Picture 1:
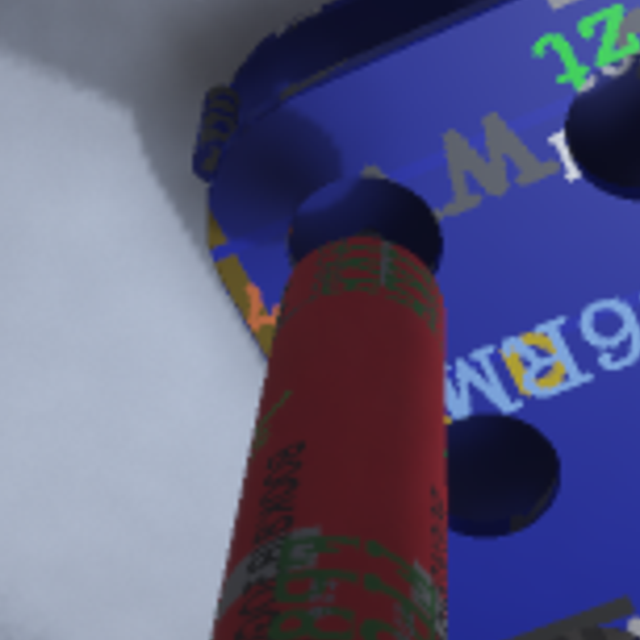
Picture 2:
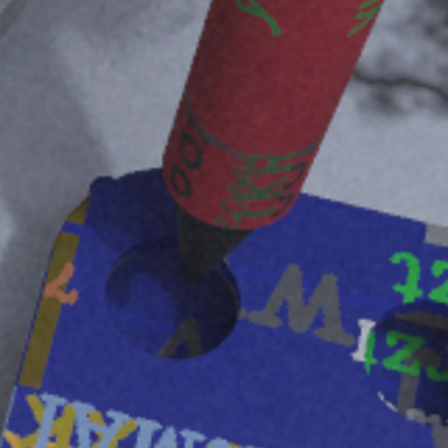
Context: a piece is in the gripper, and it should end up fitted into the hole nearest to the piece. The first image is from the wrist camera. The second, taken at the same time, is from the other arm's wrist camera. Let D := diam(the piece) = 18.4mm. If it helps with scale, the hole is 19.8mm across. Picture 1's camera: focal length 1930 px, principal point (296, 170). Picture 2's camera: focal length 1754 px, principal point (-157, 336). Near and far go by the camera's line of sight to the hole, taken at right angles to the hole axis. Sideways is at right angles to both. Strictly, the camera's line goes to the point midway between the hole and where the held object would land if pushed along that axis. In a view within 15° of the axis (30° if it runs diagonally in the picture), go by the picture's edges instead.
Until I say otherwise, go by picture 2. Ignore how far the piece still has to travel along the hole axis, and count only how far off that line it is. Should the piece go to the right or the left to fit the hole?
It should go to the left.

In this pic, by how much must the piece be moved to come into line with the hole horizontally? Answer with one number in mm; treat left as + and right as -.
+1.6 mm

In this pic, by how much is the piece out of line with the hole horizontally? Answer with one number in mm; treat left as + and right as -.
-1.6 mm

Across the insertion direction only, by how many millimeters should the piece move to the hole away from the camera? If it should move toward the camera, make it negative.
-2.6 mm

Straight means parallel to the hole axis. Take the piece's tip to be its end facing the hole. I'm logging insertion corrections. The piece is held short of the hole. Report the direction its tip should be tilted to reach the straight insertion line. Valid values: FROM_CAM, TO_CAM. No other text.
FROM_CAM

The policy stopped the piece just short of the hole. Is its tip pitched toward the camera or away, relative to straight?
Its tip is pitched toward the camera.
